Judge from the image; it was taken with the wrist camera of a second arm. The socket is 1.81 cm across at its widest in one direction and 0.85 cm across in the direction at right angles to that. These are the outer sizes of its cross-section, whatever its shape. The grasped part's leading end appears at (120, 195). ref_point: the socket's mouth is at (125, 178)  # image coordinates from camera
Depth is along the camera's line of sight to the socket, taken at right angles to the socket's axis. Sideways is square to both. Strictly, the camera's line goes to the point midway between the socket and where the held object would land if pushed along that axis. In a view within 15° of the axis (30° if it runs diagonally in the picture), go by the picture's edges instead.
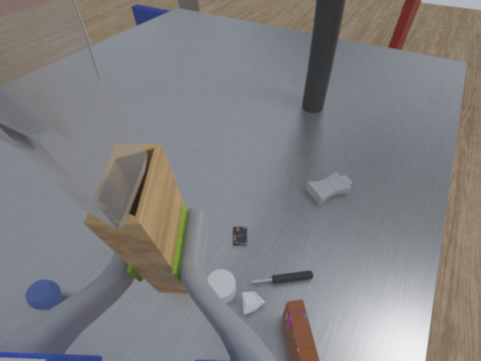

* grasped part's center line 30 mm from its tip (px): (23, 60)
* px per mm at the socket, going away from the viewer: 3.5
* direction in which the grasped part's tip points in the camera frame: [0.02, 0.58, 0.82]
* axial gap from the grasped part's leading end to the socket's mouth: 0.5 mm
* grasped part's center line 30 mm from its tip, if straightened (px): (23, 60)
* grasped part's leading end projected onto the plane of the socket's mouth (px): (121, 197)
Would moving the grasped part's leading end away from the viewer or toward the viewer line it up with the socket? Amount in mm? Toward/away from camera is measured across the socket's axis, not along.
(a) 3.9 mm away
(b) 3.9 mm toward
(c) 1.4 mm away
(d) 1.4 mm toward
a
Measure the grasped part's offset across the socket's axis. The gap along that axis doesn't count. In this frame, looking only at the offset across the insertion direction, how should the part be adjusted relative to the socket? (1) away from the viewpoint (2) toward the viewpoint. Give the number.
1
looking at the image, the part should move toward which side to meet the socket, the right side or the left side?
the right side
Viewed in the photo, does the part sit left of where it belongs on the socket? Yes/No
Yes
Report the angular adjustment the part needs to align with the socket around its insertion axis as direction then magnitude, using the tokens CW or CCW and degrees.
CCW 4
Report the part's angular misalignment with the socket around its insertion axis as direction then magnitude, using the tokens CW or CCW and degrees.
CW 4
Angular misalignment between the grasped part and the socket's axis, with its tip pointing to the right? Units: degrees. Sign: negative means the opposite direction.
0
